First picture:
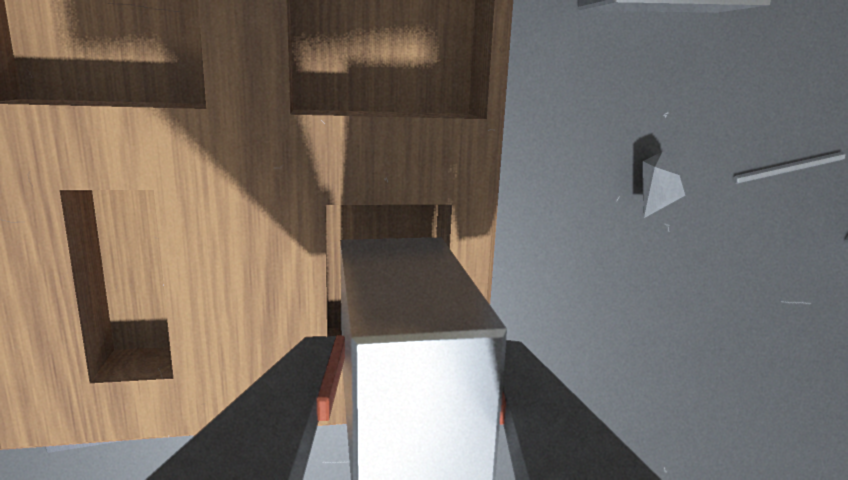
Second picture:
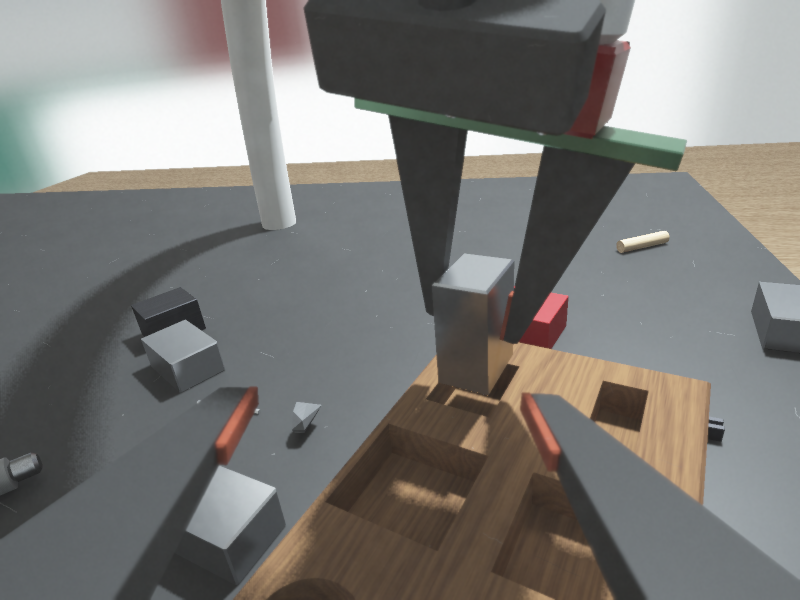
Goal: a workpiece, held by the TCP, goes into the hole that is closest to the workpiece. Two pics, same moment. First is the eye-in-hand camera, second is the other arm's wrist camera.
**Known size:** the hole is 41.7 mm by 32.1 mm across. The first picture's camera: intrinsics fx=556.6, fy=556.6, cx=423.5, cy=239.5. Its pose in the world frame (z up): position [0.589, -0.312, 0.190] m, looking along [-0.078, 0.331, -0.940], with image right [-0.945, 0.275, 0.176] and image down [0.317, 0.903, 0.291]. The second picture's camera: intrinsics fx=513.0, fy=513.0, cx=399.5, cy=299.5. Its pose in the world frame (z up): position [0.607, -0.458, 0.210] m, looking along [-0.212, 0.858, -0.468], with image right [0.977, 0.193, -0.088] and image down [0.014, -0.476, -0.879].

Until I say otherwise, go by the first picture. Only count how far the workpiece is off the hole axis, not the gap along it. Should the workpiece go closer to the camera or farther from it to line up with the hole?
Closer

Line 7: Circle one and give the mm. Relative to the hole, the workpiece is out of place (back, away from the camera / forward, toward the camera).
Back, away from the camera, 3.3 mm

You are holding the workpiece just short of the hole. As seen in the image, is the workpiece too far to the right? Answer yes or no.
No

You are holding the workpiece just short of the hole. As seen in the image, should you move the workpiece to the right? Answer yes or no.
Yes
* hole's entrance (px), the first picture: (388, 282)
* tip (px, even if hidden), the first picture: (390, 302)
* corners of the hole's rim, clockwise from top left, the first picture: (324, 205), (452, 204), (444, 350), (327, 357)
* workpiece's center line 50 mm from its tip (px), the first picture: (425, 418)
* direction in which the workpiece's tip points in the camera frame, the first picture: [-0.18, -0.29, 0.94]
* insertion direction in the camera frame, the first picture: [-0.18, -0.29, 0.94]
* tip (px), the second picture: (476, 369)
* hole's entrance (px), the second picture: (474, 382)
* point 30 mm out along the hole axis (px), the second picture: (472, 329)
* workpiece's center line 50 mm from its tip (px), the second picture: (474, 277)
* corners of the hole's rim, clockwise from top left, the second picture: (460, 352), (519, 366), (490, 417), (425, 399)
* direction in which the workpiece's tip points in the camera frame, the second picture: [0.09, 0.88, 0.47]
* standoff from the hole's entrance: 5.1 mm
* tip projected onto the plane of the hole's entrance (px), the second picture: (476, 378)
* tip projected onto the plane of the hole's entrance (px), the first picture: (388, 294)

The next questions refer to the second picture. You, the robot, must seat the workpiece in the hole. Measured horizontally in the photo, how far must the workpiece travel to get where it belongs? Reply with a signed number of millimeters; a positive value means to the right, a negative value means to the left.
-1.3 mm

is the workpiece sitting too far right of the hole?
yes
